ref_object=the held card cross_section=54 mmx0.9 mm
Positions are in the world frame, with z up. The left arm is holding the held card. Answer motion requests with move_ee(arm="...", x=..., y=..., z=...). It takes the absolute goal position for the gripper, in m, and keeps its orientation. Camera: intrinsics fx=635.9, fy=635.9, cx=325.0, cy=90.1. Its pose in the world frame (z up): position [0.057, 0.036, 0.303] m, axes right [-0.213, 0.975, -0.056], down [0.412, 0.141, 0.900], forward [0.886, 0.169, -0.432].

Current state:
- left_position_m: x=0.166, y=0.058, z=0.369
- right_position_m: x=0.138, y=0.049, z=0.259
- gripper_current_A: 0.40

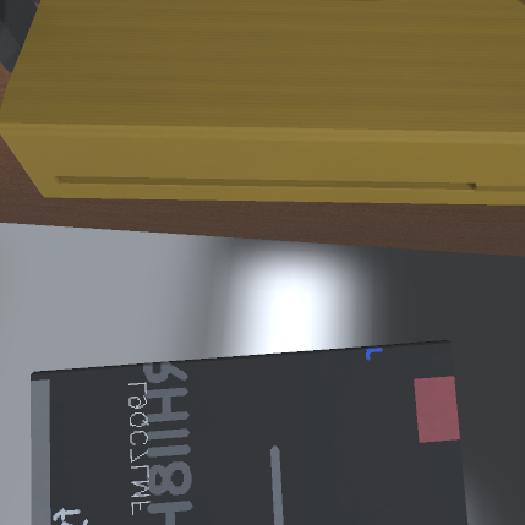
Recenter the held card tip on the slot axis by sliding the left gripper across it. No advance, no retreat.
move_ee(arm="left", x=0.154, y=0.058, z=0.366)
